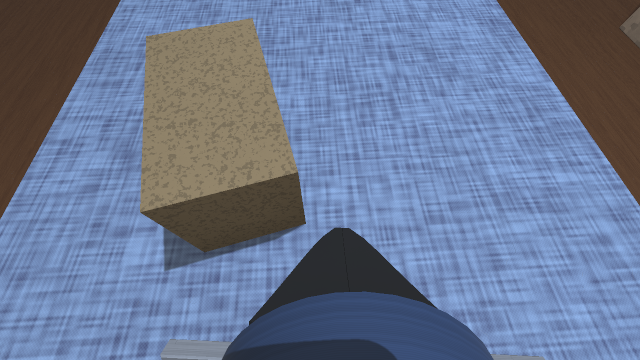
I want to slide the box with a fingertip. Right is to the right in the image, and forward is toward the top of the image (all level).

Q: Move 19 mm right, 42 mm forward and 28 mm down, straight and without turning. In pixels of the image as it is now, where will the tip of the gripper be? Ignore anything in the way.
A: (361, 195)

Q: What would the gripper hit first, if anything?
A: Nothing

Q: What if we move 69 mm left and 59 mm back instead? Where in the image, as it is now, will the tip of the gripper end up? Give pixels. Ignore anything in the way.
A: (202, 359)

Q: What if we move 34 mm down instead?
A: (338, 252)

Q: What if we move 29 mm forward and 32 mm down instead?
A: (337, 213)

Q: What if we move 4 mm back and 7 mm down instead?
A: (341, 247)

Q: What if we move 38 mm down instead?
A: (338, 253)
